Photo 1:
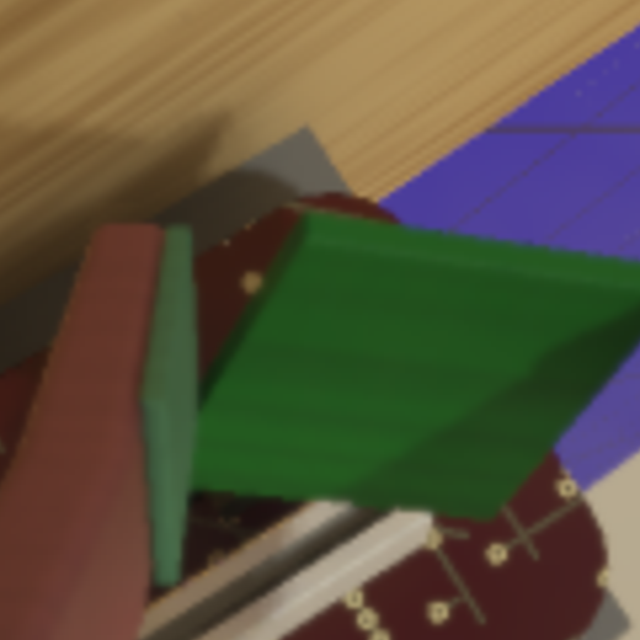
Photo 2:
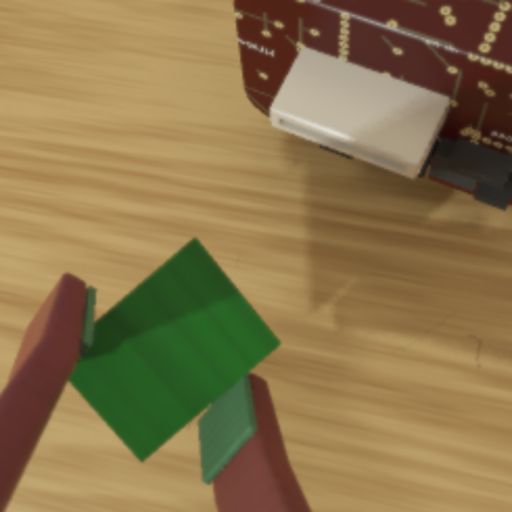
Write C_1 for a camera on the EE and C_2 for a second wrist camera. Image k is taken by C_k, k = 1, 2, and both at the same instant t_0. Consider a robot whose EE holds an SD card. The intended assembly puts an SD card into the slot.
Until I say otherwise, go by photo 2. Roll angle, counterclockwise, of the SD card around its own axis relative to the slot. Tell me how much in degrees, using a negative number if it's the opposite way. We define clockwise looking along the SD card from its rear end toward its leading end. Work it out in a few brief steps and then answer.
Across its leading end, its midline runs from x=195, y=237 to x=280, y=342
Matched to the slot, that would run from x=194, y=242 to x=285, y=341
So it's rolled about 33° clockwise
Final answer: -33

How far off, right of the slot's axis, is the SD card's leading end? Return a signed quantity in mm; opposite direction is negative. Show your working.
Leading end at x=238, y=290, slot at x=341, y=144
Gap along the axis ≈ 32.5 mm
Pushed straight in, it lands at x=319, y=133
Its miss has a component of 24.9 px left
Scale that way ≈ 5.66 px/mm
Offset = 24.9 / 5.66 = 4.4 mm
Final answer: -4.4

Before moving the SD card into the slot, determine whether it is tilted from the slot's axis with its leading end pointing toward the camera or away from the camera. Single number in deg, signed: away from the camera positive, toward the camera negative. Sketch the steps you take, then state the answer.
If it were straight, the SD card would be seen about 74° from end-on
It's seen about 84° from end-on
Its rear end leans 84 - 74 = 10° away from the camera, so its leading end points toward the camera
Final answer: -10

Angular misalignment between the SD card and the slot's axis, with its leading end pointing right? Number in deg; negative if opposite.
23

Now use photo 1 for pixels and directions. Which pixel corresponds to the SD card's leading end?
x=325, y=489

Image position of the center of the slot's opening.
x=267, y=576

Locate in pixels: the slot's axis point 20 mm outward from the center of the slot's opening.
x=265, y=536

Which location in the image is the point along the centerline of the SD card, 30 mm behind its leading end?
x=485, y=269

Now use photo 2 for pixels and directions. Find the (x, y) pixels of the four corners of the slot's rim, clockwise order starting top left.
x=279, y=117, x=407, y=165, x=406, y=172, x=279, y=124

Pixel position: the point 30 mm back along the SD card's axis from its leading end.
x=105, y=404

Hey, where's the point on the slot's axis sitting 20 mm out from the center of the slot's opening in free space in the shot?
x=293, y=240

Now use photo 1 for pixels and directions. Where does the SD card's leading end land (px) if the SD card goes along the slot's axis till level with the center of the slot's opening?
x=321, y=561

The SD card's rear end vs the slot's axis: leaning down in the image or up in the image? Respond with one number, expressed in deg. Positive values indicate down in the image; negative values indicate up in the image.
-16

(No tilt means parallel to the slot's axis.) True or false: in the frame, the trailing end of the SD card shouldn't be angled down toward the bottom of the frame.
False
